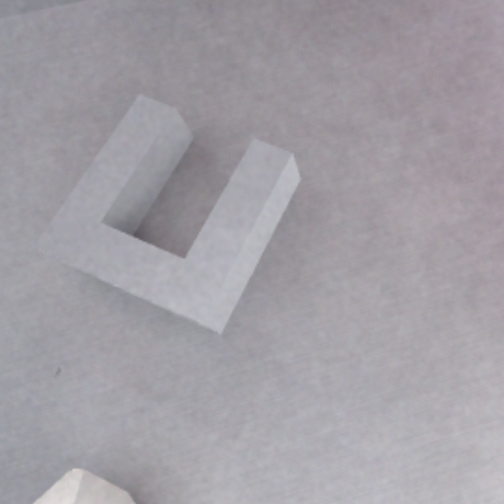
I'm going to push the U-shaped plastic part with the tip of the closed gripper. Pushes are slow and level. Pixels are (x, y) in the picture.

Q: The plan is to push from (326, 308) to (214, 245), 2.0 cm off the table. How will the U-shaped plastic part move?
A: It slides along with almost no turn.
